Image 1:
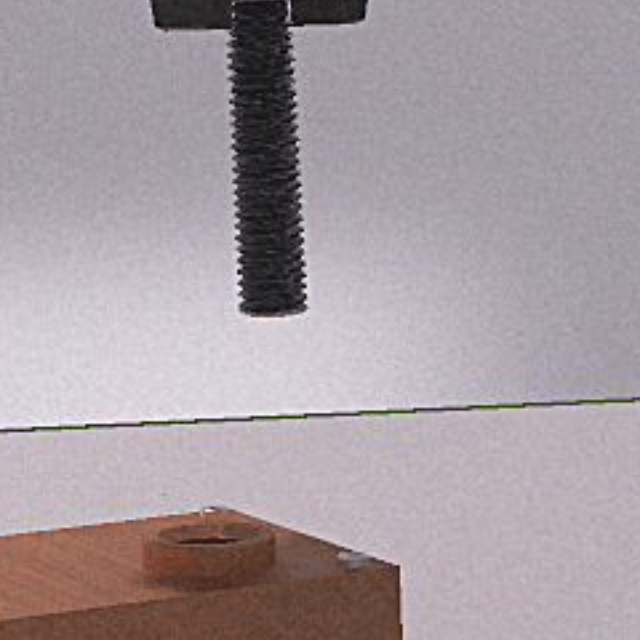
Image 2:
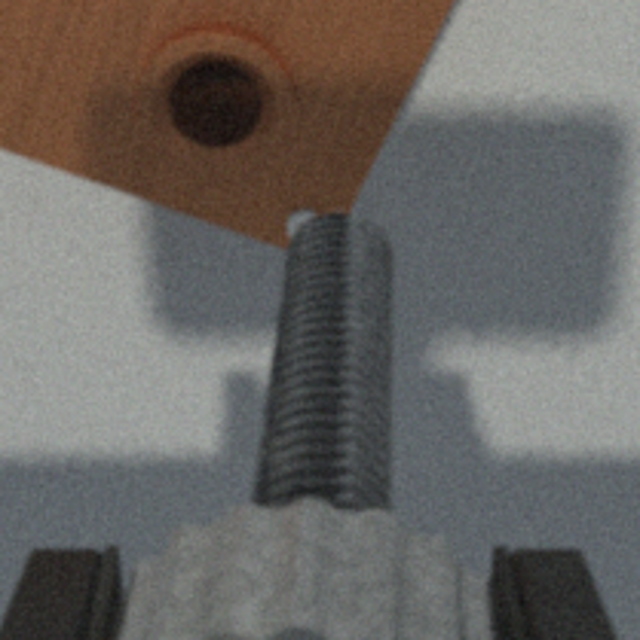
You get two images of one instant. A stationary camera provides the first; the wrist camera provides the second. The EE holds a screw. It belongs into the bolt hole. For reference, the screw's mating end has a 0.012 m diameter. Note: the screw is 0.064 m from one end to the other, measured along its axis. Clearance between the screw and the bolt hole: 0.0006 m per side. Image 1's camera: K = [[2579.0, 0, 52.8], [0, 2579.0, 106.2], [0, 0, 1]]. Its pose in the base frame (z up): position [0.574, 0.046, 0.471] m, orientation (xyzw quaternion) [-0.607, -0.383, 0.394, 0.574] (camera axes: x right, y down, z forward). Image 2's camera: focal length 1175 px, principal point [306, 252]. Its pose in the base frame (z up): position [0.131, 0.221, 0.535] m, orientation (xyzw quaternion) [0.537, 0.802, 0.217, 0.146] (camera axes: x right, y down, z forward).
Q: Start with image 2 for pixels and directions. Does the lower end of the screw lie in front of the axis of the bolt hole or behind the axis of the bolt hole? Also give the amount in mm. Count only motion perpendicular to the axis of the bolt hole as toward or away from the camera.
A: behind, 1.0 mm
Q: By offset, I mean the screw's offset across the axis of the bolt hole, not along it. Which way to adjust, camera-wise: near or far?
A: Near.
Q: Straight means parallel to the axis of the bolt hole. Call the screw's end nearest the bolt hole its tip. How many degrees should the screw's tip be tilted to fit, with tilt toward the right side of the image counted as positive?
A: -3°
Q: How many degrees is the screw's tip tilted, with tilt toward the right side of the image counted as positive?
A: 3°
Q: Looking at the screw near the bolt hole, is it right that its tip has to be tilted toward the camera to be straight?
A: No
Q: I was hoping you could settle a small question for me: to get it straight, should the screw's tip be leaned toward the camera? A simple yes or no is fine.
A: No
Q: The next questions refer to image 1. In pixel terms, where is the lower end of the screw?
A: [273, 311]
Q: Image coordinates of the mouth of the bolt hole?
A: [208, 533]
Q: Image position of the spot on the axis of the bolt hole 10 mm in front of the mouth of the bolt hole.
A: [206, 473]
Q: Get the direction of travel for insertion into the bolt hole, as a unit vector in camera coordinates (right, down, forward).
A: [0.04, 1.00, 0.03]
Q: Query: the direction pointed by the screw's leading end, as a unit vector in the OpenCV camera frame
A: [0.06, 0.99, 0.10]
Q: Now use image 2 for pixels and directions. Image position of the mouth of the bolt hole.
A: [214, 111]
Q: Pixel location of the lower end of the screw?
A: [339, 253]
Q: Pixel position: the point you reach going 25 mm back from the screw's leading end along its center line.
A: [329, 395]
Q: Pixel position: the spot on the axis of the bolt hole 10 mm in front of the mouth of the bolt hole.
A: [209, 142]
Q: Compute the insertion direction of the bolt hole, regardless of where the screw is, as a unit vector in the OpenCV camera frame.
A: [0.00, -0.51, 0.86]
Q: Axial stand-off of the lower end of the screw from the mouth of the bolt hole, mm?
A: 35.1 mm
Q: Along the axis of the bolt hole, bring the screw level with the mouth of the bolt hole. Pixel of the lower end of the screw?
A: [333, 125]
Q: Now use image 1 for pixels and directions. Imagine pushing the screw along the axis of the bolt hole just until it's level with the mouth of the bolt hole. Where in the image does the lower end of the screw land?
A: [281, 519]
